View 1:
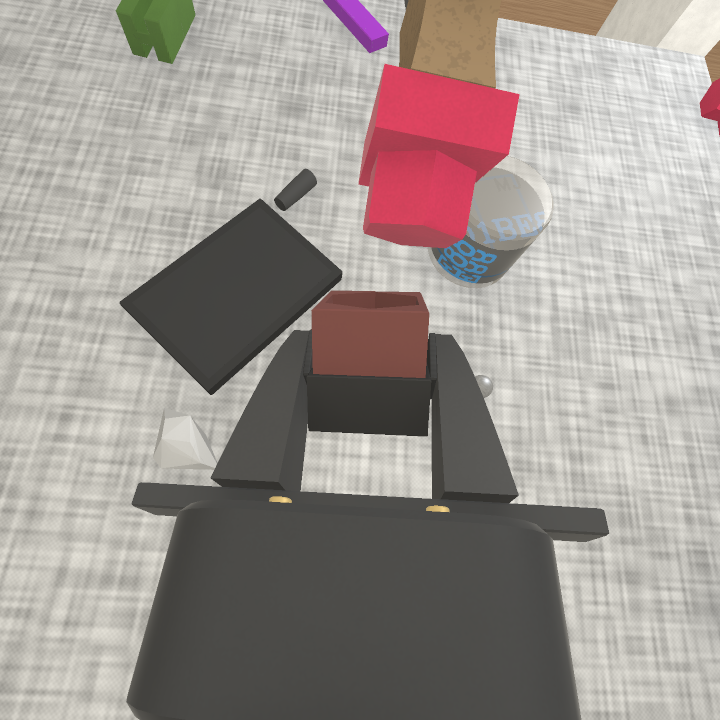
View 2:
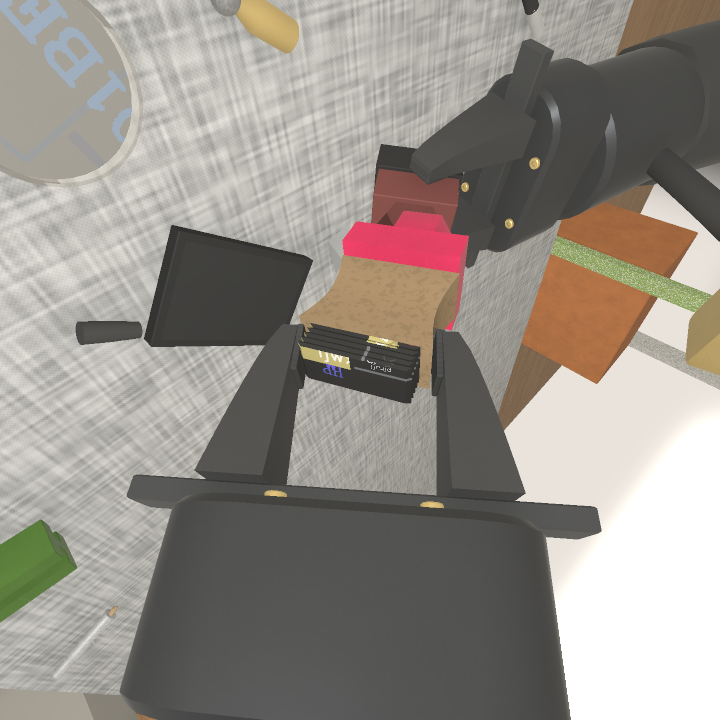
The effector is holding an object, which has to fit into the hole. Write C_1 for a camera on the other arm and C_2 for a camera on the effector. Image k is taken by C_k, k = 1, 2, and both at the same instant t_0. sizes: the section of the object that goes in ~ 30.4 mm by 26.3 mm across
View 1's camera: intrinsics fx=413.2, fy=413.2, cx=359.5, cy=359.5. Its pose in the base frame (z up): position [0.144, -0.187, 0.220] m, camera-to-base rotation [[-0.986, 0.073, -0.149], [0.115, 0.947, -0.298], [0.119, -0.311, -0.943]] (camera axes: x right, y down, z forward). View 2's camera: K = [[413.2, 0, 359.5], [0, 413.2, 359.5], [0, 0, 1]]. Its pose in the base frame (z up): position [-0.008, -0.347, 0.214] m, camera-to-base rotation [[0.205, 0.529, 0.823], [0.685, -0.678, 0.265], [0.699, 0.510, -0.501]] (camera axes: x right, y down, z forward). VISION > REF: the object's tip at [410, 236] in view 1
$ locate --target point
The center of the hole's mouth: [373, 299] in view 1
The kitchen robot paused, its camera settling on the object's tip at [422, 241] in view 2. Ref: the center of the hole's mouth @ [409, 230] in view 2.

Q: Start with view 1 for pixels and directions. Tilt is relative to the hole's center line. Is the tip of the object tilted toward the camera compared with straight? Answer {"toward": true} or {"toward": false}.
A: {"toward": true}
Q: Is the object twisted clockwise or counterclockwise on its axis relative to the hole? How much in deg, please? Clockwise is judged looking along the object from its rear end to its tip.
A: counterclockwise, 9°
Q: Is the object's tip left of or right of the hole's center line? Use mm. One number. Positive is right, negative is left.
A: 10
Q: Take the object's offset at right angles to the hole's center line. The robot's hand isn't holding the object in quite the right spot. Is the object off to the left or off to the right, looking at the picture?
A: It's off to the right.
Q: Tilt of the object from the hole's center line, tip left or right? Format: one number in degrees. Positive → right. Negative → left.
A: -7
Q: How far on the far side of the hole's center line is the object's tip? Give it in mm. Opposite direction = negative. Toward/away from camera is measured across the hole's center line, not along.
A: -5
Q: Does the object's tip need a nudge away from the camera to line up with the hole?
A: yes
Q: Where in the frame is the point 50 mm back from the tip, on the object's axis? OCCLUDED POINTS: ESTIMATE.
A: [441, 48]
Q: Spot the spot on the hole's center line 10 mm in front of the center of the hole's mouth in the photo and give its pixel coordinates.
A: [373, 266]
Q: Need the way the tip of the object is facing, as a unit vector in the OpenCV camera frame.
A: [-0.15, 0.98, 0.09]
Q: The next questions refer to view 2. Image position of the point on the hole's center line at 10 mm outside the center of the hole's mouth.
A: [407, 245]
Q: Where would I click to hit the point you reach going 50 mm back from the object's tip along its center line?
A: [381, 320]
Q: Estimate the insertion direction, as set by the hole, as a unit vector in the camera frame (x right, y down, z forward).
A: [0.16, -0.83, 0.54]
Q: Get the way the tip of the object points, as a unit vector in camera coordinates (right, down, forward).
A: [0.37, -0.70, 0.61]
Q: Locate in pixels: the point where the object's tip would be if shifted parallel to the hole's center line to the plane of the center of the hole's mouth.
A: [425, 212]
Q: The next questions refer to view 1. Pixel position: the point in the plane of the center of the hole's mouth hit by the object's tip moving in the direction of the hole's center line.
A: [407, 303]
